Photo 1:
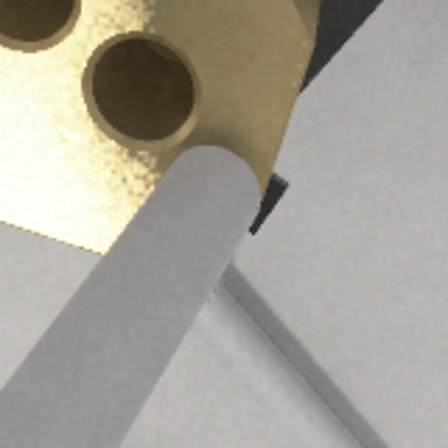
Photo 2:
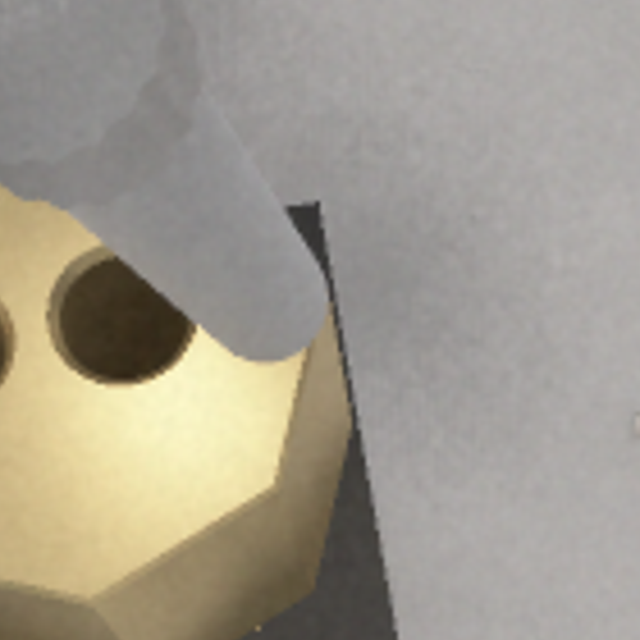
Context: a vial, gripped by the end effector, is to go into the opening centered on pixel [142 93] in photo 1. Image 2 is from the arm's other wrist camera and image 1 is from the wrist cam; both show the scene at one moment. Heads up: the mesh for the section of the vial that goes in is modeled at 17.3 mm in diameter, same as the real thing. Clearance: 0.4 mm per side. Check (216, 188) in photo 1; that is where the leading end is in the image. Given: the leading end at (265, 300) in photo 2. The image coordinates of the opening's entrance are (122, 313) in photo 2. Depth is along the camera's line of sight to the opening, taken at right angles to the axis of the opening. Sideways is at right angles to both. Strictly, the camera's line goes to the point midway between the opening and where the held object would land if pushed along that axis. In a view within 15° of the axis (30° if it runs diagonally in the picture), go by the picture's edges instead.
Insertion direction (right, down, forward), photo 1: [0.00, -0.57, 0.82]
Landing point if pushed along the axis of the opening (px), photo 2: (268, 310)
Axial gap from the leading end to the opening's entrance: 3.6 mm

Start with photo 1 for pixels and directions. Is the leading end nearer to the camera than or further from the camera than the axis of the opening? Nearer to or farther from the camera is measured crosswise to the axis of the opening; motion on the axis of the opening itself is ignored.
Further

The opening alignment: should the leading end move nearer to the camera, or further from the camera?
Nearer
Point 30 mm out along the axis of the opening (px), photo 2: (78, 216)

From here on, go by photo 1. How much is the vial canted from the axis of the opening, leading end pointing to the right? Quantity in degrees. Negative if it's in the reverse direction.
8

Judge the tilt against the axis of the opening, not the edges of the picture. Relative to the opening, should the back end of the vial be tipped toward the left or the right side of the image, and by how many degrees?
Toward the right side, 8 degrees
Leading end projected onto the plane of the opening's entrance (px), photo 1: (218, 180)
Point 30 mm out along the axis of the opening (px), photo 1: (111, 150)
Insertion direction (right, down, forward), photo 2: [0.01, 0.15, 0.99]
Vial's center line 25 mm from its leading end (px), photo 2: (235, 264)

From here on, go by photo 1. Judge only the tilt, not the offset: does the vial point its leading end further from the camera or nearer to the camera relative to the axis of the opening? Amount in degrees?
10° nearer

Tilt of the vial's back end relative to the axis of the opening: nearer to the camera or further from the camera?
Further

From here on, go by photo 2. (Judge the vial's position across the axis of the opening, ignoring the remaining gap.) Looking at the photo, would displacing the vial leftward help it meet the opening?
Yes
